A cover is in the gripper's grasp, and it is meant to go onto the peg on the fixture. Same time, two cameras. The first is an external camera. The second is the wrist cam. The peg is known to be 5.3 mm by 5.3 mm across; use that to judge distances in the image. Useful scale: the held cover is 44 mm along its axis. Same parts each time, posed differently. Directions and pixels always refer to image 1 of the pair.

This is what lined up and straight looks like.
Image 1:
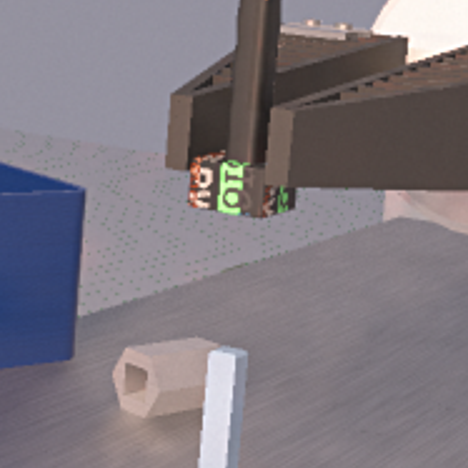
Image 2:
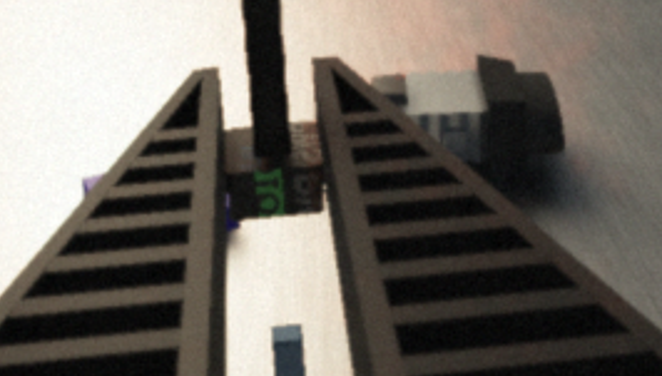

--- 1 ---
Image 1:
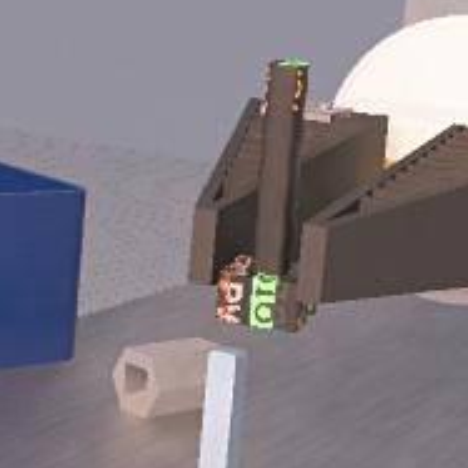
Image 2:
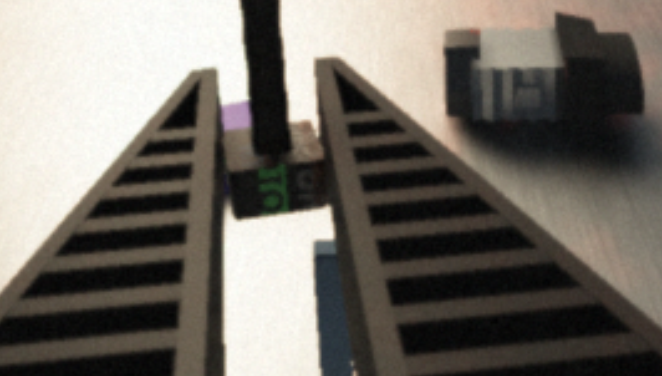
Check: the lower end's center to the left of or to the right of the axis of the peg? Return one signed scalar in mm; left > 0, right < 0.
-6

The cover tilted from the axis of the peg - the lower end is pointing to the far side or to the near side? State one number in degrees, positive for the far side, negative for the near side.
2

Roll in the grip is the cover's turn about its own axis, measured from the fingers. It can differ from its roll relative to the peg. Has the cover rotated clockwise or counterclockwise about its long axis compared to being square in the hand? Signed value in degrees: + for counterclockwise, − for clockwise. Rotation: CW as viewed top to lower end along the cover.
5

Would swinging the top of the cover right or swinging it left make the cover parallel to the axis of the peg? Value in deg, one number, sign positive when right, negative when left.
0
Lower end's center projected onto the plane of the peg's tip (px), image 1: (262, 361)
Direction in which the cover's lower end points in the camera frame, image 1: [-0.08, 0.97, 0.21]

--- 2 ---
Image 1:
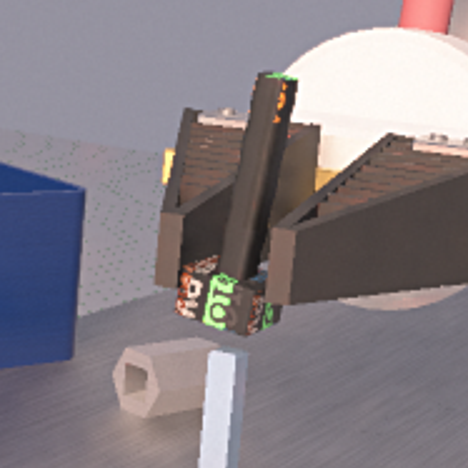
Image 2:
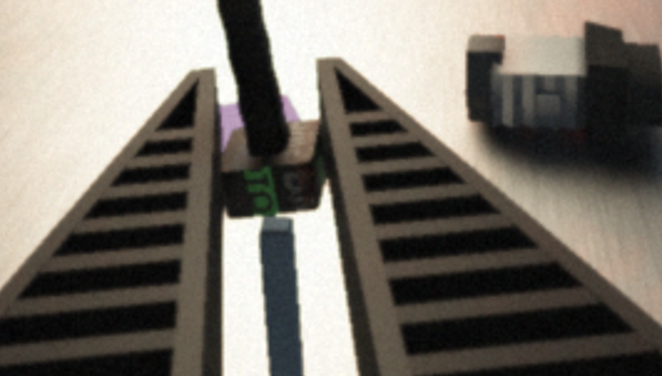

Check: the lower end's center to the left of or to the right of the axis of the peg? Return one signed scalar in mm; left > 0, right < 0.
1

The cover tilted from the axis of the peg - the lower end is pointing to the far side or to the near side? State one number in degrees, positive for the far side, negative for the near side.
3

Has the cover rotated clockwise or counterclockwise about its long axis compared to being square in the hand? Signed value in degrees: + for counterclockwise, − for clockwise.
-11

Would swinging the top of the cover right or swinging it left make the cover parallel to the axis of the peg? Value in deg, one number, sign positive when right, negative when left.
-7
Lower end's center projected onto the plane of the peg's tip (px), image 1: (224, 348)
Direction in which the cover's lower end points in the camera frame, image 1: [-0.20, 0.95, 0.22]

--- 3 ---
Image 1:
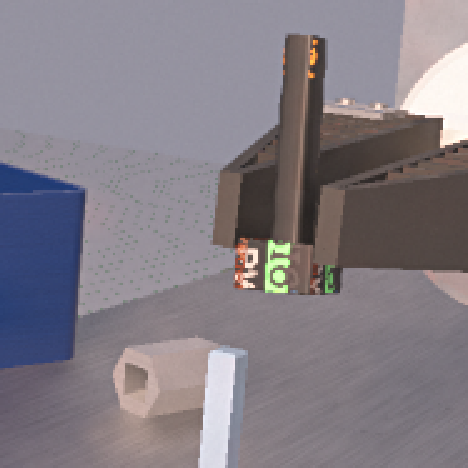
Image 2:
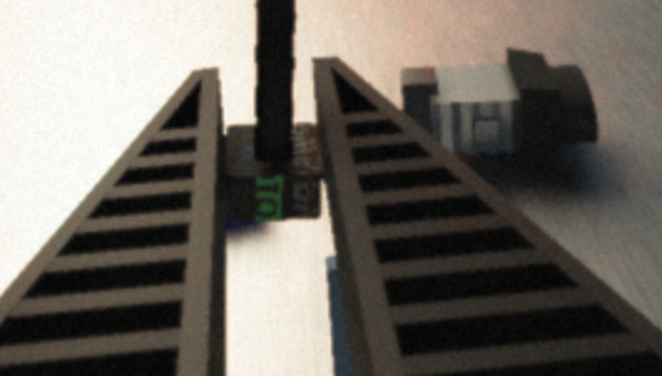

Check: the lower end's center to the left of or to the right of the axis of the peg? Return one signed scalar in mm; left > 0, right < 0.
-9

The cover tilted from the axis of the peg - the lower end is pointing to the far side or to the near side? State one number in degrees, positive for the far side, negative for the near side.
-9

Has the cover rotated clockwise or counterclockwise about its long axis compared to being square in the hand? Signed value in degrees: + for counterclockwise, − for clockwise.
0

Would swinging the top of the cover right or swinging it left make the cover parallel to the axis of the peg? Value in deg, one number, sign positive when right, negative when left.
1
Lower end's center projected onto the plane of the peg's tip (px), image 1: (280, 361)
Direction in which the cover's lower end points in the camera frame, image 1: [-0.08, 1.00, 0.01]

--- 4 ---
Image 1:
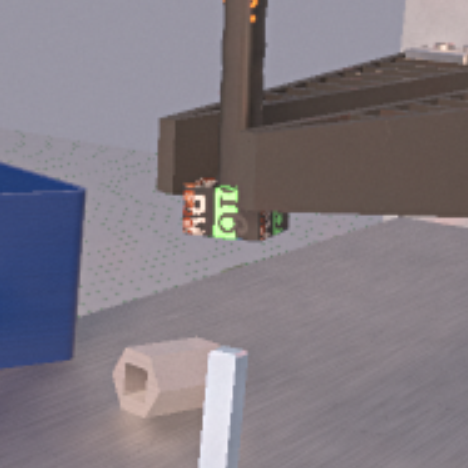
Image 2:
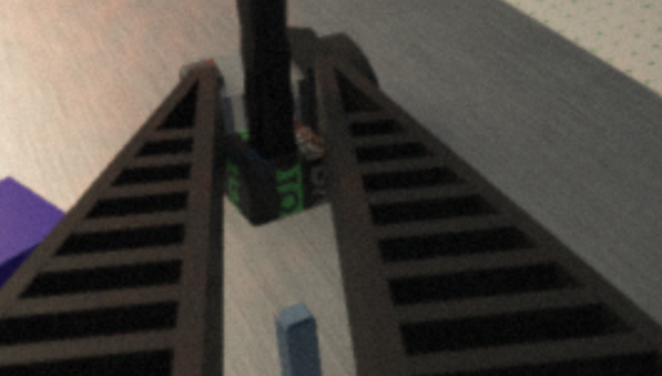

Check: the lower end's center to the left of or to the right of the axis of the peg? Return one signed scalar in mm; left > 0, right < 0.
1

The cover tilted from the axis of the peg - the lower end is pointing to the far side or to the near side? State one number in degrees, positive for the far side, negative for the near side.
0

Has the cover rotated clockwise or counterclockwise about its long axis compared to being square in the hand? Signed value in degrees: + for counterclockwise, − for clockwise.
23

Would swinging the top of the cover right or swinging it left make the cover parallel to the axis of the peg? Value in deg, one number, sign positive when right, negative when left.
3
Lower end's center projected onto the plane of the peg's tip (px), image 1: (225, 352)
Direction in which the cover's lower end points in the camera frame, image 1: [-0.04, 0.98, 0.17]

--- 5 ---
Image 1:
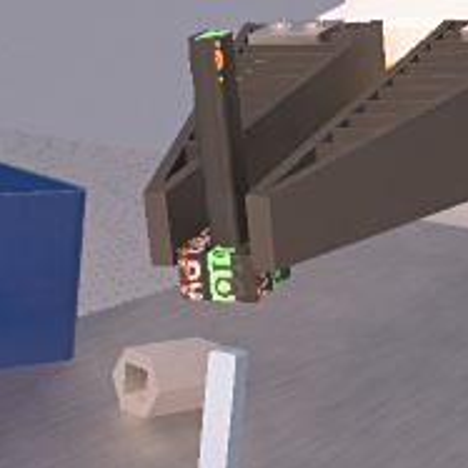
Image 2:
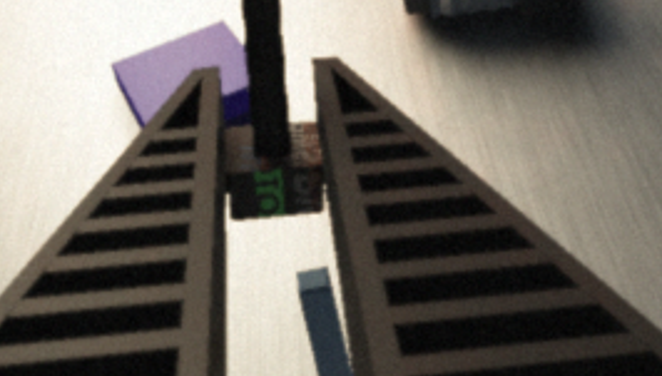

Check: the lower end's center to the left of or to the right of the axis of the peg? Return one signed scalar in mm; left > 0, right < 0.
0

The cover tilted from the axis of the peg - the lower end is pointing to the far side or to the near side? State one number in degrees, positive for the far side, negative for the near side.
7

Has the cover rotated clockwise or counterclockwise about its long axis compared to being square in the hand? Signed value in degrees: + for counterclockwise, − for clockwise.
0

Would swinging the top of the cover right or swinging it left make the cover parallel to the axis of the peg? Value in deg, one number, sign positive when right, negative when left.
11
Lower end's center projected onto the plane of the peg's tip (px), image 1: (230, 360)
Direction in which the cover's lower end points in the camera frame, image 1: [0.10, 0.95, 0.28]
